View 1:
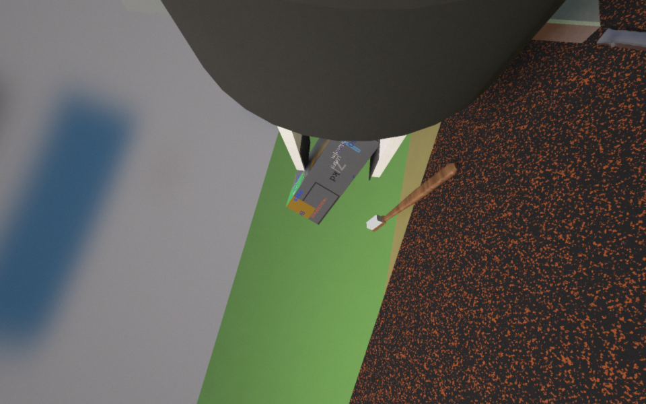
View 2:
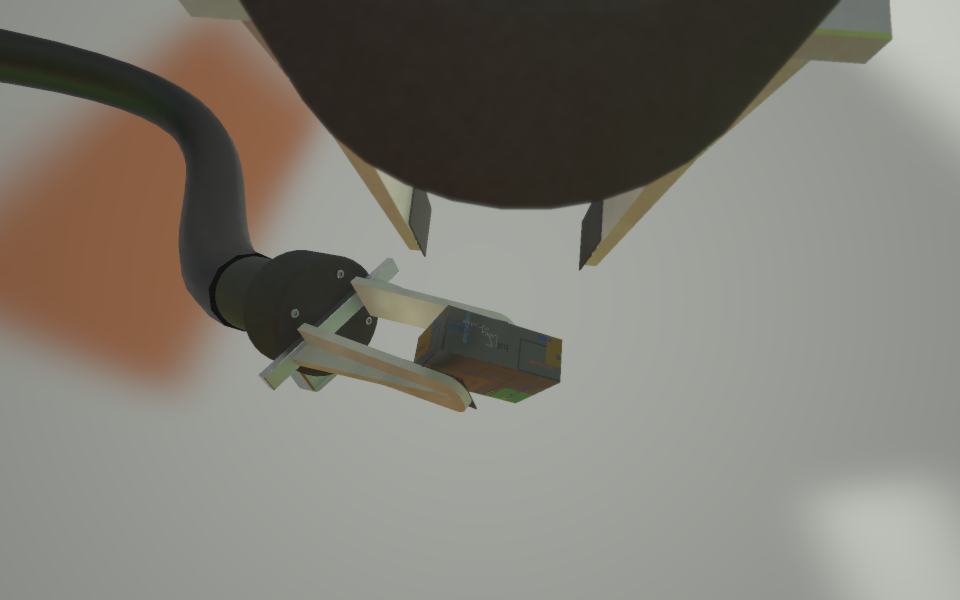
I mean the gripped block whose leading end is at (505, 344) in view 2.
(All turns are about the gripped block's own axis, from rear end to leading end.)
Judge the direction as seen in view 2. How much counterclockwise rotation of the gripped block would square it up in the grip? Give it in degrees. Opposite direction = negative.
-29
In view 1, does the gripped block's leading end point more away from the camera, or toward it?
away
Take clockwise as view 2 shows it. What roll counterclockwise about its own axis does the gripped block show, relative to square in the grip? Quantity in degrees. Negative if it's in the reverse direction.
29
